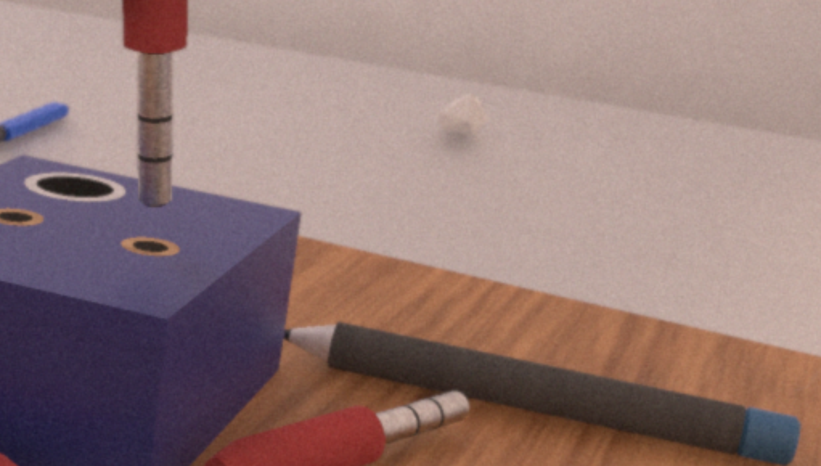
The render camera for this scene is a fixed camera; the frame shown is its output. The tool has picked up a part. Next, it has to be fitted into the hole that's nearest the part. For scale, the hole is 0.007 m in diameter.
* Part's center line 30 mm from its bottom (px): (155, 44)
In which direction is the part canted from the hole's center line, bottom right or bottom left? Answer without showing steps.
Right
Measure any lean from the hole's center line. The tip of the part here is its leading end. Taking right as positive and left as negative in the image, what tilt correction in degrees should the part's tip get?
-6°
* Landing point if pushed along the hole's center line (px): (150, 249)
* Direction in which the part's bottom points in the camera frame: [-0.01, 0.89, 0.45]
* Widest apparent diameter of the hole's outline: 37 px
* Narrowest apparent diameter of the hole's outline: 11 px
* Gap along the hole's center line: 9 mm
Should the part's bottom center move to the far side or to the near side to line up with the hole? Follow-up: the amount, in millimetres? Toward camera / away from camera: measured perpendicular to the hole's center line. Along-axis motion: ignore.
Far side, 2 mm
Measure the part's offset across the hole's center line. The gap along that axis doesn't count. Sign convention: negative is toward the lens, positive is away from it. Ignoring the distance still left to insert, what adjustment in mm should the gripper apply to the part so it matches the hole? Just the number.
2
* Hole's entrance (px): (150, 246)
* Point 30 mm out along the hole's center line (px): (167, 90)
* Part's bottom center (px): (154, 203)
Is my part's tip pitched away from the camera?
Yes.
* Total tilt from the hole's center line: 8°
